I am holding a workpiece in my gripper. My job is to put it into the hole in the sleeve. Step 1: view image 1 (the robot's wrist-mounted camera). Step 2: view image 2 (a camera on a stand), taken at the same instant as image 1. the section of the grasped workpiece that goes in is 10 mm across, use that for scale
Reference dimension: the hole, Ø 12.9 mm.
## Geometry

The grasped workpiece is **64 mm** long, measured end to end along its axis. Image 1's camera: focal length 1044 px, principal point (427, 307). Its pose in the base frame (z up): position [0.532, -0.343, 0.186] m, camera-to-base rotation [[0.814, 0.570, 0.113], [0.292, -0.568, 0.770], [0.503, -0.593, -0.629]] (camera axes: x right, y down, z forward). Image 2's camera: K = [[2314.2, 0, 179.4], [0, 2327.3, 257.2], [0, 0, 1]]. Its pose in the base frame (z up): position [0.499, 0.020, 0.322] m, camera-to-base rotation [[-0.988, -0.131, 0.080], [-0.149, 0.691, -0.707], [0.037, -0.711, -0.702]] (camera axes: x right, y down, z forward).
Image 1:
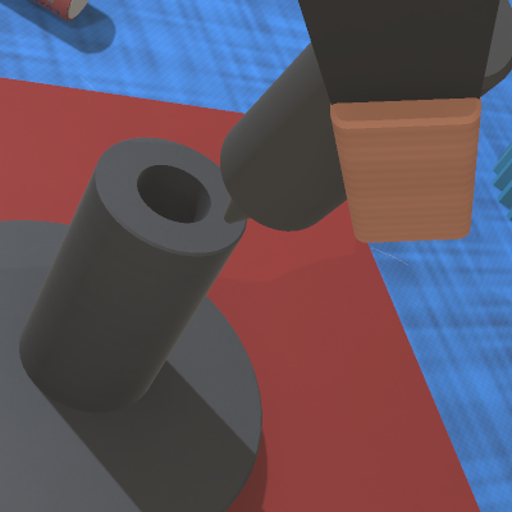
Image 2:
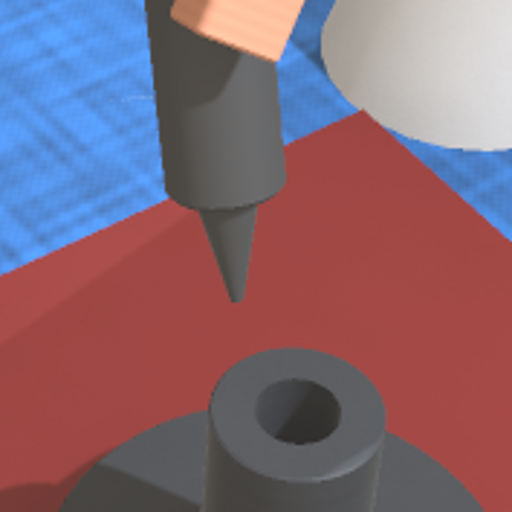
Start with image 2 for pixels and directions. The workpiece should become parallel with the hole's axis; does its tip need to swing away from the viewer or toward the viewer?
Away
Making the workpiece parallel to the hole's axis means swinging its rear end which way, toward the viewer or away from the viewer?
Toward
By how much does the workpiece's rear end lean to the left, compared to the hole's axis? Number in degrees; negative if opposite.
9
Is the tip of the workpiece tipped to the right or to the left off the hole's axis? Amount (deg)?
Right, 9 deg
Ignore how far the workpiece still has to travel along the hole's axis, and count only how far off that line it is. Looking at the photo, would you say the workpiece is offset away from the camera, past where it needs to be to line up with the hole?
Yes
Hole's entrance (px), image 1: (174, 193)
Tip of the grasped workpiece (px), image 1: (229, 217)
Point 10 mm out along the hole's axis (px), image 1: (196, 152)
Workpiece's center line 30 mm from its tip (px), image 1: (315, 139)
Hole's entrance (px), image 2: (297, 411)
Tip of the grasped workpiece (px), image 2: (236, 299)
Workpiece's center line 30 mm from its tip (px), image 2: (218, 110)
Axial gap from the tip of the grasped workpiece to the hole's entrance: 1.14 cm
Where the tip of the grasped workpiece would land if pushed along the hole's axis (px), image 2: (232, 352)
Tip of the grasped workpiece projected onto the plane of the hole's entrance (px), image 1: (202, 263)
